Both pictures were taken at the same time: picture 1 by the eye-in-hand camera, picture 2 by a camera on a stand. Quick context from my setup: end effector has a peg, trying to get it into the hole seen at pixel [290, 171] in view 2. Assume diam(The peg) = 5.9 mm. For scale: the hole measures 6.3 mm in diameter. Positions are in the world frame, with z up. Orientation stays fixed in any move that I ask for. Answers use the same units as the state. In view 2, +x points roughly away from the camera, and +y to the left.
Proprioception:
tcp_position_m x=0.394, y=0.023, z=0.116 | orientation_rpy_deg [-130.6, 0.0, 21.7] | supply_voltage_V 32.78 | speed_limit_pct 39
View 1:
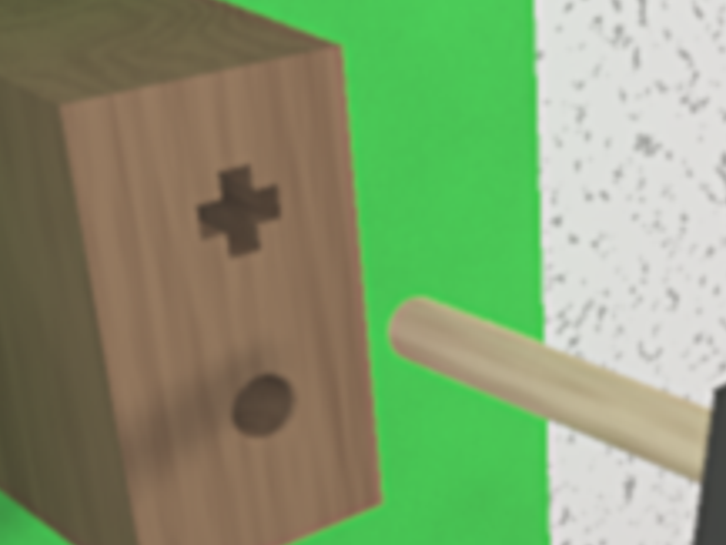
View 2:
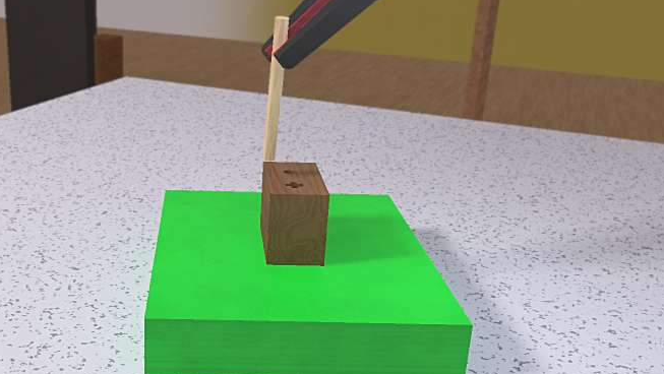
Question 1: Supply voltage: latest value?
32.78 V
